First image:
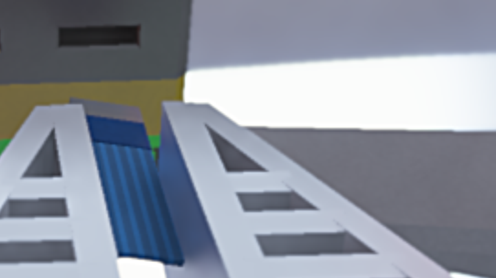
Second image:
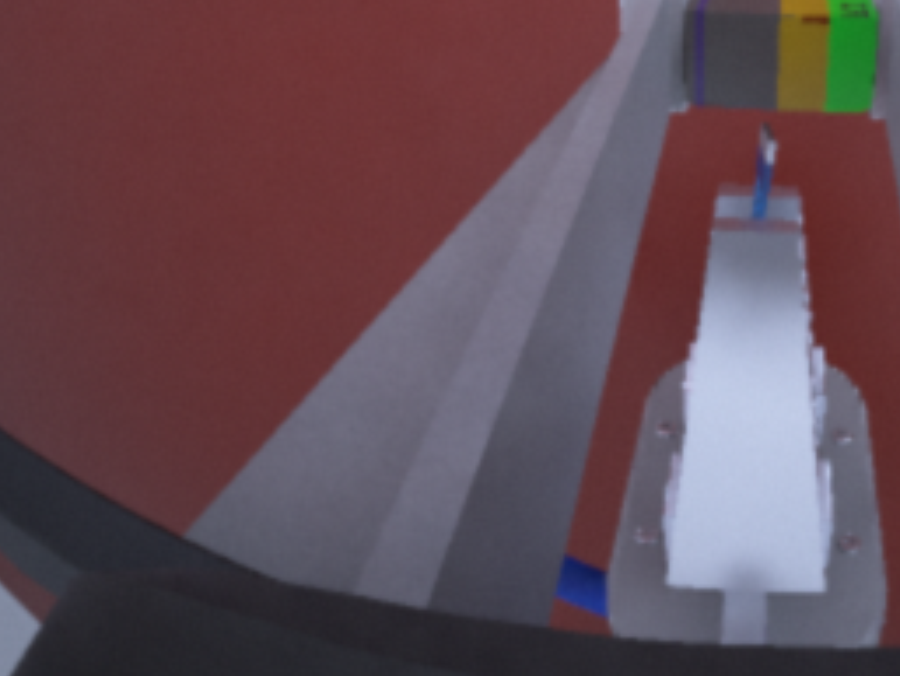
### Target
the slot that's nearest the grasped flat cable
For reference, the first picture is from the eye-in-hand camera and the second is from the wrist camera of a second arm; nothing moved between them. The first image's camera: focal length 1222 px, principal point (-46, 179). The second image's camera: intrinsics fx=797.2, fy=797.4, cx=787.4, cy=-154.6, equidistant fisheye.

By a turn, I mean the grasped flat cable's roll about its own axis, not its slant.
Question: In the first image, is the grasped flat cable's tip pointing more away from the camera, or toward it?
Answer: away
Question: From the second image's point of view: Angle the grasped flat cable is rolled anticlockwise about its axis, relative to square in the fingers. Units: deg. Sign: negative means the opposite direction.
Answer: 11
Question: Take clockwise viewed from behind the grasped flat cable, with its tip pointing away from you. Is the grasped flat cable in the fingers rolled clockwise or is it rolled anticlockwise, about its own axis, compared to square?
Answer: clockwise
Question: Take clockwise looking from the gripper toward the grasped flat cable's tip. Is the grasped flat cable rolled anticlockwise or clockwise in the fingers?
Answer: clockwise
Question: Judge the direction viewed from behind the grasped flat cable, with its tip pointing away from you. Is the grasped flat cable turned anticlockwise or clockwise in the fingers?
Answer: clockwise
